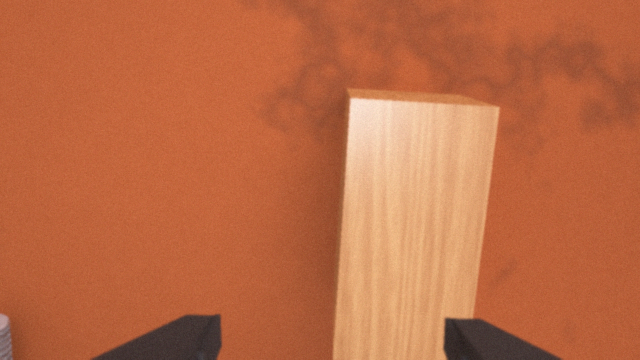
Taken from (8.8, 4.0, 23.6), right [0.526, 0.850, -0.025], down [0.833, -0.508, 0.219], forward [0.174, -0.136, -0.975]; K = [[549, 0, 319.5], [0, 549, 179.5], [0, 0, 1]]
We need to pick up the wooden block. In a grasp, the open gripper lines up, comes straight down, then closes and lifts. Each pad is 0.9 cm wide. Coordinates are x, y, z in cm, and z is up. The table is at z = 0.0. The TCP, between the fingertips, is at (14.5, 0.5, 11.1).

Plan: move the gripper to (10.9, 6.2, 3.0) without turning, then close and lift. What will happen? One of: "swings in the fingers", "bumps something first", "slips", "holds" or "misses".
slips
